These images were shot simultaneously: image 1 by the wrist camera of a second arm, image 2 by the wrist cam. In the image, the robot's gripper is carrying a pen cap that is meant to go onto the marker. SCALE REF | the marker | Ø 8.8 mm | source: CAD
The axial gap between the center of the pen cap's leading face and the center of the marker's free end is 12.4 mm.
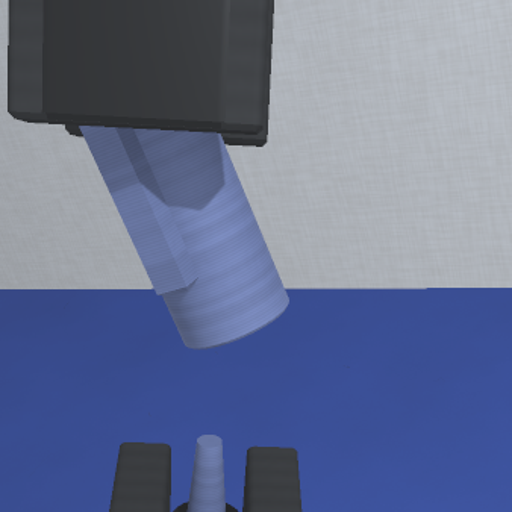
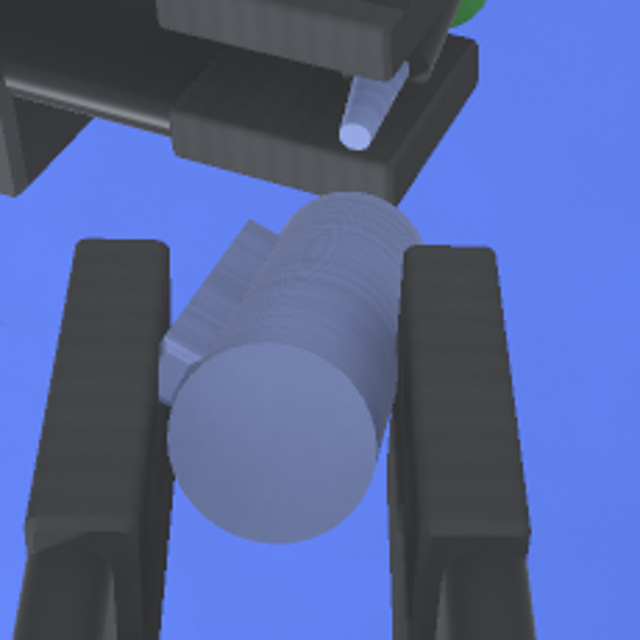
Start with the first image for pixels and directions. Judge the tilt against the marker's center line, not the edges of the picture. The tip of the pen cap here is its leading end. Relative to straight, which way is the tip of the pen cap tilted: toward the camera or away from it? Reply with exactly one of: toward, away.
toward
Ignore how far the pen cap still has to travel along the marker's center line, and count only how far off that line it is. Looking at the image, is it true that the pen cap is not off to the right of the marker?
No
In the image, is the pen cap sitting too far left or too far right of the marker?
Right
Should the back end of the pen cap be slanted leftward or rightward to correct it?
It should be slanted rightward.
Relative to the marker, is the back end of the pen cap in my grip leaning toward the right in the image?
No
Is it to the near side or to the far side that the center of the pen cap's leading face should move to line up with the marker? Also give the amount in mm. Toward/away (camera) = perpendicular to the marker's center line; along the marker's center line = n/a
near side, 2.7 mm
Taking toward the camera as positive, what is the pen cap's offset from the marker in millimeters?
-2.7 mm
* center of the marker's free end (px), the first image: (209, 440)
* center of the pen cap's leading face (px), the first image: (237, 323)
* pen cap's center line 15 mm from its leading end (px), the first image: (178, 187)
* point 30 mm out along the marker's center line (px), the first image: (221, 157)
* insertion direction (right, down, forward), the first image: [-0.07, 0.91, 0.41]
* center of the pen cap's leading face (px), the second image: (350, 266)
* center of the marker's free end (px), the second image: (355, 136)
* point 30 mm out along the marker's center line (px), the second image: (243, 410)
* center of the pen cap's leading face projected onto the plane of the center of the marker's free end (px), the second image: (388, 164)
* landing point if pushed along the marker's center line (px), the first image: (232, 428)
